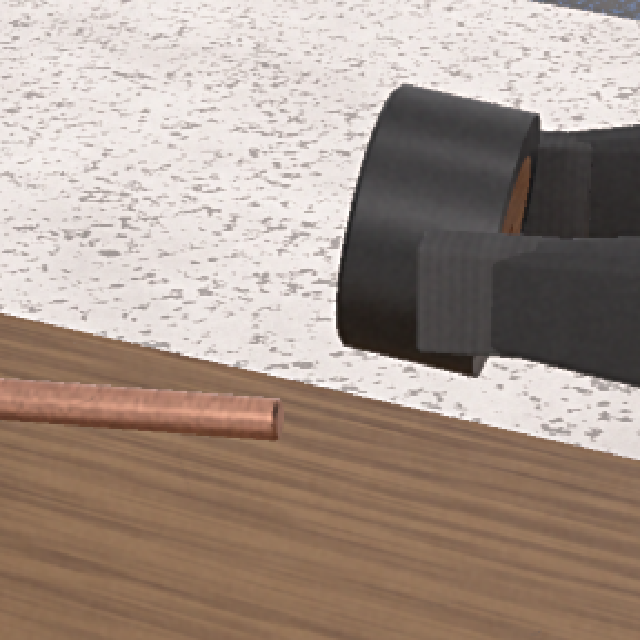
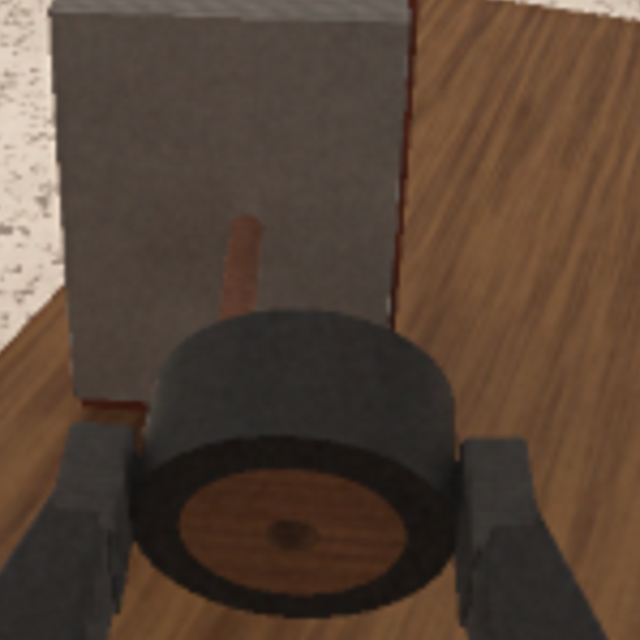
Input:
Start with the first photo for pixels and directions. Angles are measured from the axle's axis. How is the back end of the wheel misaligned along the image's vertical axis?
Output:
Tilted down
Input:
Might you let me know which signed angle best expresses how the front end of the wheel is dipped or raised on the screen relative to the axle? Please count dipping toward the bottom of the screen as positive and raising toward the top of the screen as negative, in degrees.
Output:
-9.5°
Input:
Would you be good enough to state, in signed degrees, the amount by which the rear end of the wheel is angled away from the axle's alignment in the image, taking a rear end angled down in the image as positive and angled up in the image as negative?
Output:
+9.5°
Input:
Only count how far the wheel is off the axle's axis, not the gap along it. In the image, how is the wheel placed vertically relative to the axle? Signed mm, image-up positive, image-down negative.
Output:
+27 mm
